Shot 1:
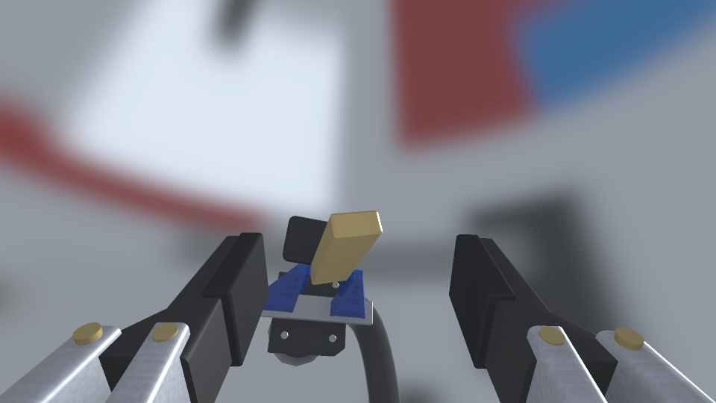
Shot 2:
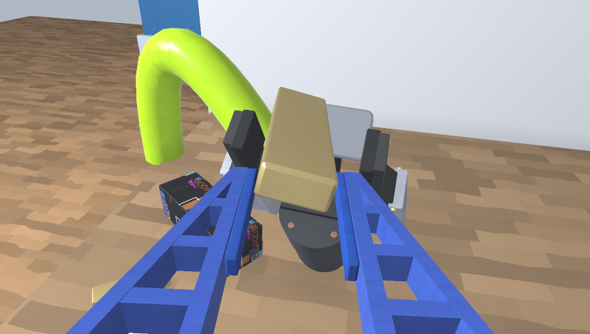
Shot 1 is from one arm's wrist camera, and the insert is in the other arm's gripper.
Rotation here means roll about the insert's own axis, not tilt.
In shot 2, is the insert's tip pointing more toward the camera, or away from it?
Away
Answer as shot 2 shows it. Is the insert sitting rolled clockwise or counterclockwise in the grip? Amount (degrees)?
14° clockwise
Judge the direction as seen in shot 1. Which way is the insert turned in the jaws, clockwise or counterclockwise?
Counterclockwise
